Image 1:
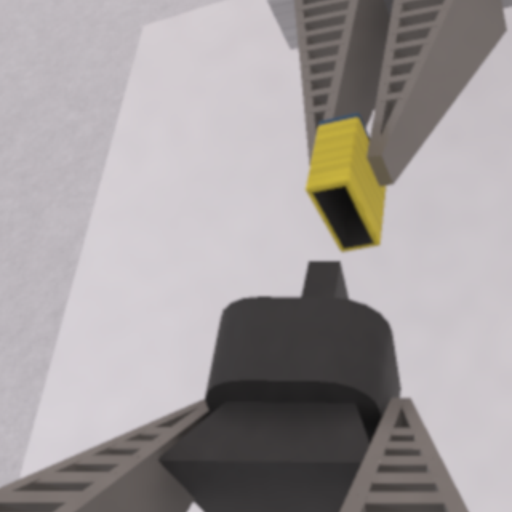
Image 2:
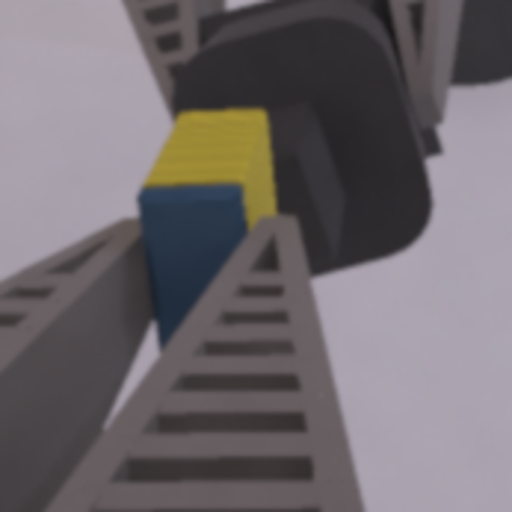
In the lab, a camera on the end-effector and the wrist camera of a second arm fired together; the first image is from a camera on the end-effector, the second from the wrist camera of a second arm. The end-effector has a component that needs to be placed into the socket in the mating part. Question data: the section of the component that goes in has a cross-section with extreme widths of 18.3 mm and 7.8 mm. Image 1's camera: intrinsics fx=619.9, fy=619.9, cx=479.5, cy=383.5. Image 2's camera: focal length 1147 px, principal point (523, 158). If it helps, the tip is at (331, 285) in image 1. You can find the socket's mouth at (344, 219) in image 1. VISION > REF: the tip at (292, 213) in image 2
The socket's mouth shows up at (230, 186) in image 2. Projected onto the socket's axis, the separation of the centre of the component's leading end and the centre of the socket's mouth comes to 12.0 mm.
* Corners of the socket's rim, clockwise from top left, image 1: (311, 192), (345, 185), (374, 243), (343, 249)
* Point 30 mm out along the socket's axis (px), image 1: (330, 310)
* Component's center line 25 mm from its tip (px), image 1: (317, 364)
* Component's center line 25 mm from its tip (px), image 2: (306, 153)
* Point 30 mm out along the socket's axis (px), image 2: (255, 113)
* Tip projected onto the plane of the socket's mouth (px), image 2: (284, 248)
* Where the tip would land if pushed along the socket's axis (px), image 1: (336, 251)
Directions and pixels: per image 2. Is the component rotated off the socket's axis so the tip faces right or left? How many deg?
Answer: Left, 1.0°
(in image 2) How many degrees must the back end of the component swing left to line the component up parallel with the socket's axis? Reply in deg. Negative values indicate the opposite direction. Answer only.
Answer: 1.0
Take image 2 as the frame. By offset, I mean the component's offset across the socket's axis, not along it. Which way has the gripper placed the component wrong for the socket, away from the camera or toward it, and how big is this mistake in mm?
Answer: Away from the camera, 7.4 mm.
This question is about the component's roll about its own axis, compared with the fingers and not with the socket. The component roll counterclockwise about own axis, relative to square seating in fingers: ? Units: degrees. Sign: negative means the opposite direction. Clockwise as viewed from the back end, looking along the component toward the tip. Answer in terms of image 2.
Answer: -1.1
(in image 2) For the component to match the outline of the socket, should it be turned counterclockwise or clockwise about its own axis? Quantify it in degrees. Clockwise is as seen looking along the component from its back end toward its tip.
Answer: Counterclockwise, 14.0°
